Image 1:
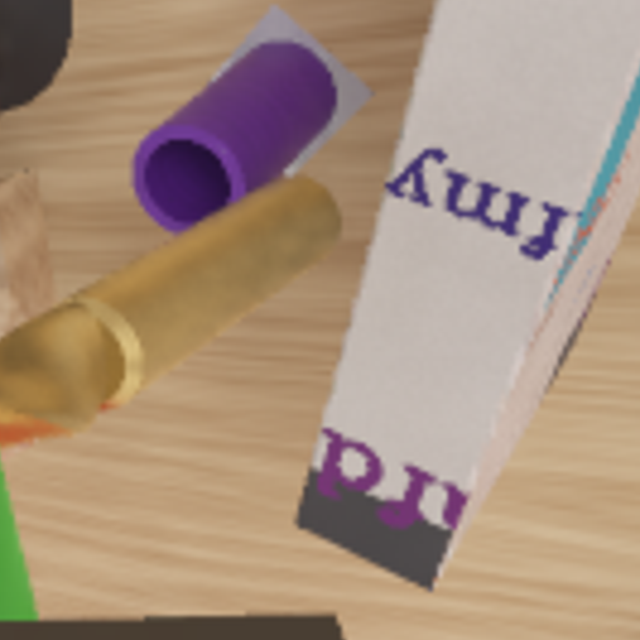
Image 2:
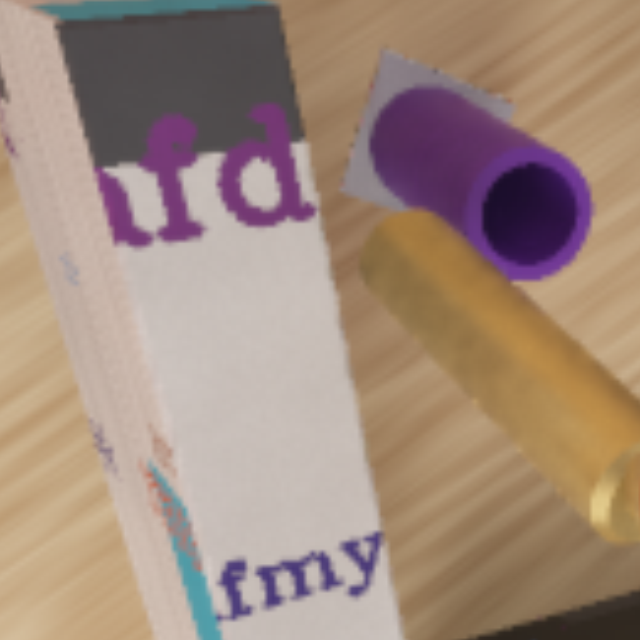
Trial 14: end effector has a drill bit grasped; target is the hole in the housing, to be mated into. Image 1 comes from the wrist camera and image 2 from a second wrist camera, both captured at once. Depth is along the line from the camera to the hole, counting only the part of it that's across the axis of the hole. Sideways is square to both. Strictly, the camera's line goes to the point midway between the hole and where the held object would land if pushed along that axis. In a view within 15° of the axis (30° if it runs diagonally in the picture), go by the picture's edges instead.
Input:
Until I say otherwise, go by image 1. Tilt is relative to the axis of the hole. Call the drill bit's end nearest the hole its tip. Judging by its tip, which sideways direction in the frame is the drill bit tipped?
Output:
Right
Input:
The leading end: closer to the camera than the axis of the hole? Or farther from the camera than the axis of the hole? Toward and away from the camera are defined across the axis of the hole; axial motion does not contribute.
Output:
closer
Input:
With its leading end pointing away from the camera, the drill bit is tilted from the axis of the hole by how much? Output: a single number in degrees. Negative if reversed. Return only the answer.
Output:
6
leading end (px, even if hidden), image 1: (299, 218)
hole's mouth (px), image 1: (186, 182)
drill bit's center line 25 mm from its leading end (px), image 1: (212, 274)
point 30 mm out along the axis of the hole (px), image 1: (80, 281)
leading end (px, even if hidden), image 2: (406, 254)
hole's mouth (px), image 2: (530, 215)
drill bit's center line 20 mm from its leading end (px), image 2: (486, 333)
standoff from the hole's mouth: 0.19 cm
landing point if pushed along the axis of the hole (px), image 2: (400, 249)
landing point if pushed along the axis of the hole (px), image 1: (304, 212)
